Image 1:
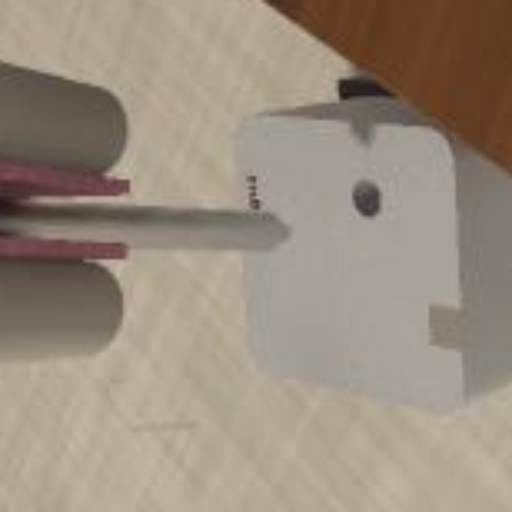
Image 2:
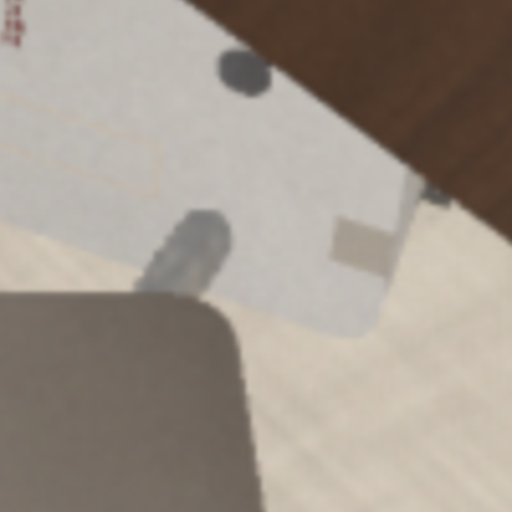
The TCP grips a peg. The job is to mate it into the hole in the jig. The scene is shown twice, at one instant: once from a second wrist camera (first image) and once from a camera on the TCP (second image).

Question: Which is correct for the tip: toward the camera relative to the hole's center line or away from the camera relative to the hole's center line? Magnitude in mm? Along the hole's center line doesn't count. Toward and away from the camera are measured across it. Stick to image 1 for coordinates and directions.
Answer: 2.2 mm toward
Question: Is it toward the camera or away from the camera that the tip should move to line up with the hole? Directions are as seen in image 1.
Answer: Away
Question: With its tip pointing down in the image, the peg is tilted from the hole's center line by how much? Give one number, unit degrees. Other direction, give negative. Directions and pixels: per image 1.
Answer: +13
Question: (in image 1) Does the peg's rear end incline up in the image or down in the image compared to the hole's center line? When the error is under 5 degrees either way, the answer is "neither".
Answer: Up
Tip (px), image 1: [286, 232]
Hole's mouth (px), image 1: [366, 198]
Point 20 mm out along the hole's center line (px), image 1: [223, 233]
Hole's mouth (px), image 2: [244, 72]
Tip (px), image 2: [216, 219]
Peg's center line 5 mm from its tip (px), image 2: [192, 255]
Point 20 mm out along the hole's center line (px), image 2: [154, 258]
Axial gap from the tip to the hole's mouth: 14.1 mm
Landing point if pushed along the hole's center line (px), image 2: [275, 90]
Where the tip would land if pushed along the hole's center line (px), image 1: [383, 207]
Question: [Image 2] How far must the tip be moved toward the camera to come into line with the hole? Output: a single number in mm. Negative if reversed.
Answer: +0.2
